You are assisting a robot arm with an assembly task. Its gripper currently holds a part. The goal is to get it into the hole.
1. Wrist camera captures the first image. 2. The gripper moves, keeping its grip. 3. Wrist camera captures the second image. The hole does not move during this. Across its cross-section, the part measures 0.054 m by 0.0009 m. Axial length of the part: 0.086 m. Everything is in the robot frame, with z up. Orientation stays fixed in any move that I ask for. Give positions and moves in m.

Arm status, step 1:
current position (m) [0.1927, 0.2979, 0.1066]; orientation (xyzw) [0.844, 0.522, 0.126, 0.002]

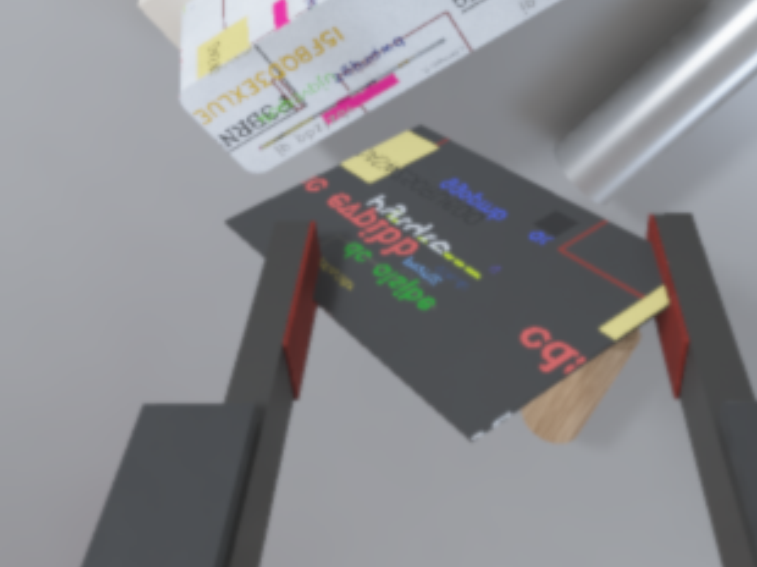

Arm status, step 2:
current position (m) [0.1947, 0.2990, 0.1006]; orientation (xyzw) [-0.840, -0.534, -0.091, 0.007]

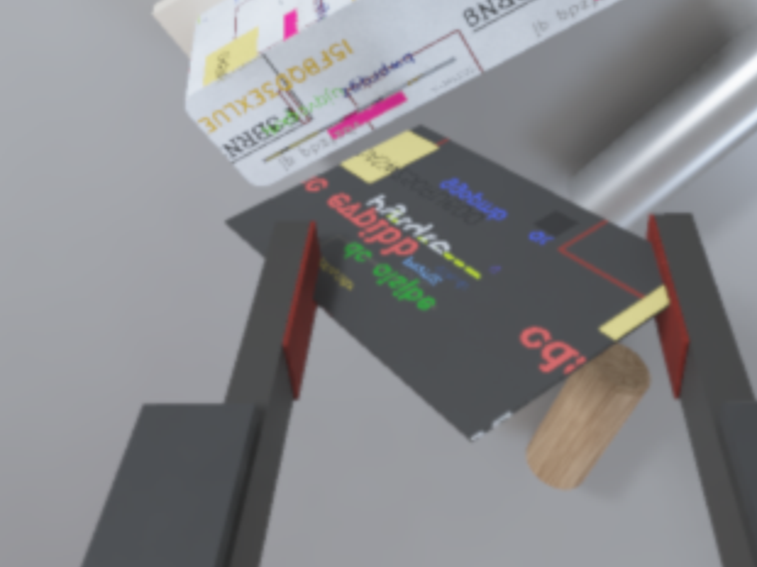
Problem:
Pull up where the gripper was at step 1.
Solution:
[0.1927, 0.2979, 0.1066]
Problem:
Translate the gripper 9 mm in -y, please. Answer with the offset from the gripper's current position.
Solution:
[0.0000, -0.0090, 0.0000]
